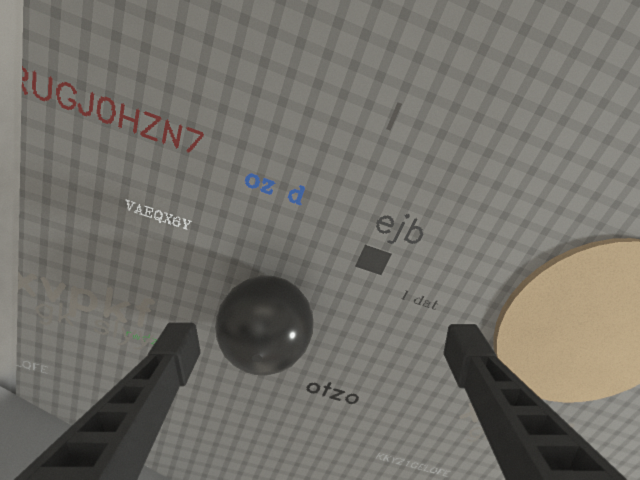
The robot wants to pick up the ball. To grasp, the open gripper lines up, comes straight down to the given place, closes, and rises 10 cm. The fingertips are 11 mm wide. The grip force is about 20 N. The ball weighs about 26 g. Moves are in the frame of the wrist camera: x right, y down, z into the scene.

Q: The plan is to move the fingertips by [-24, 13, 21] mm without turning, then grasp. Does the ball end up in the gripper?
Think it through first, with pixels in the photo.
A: Open fingertips: [156, 355] and [366, 356]
Their height above the table: 41 mm
Way in: clear.
The fingers overlap it by 3 mm from their tips.
They meet a corner or a slope.
That's too steep for friction to hold.
Answer: No.

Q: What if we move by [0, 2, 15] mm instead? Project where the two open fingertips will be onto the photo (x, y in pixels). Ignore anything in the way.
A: [212, 332] and [430, 333]

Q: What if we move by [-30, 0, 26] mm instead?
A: [149, 320] and [351, 321]
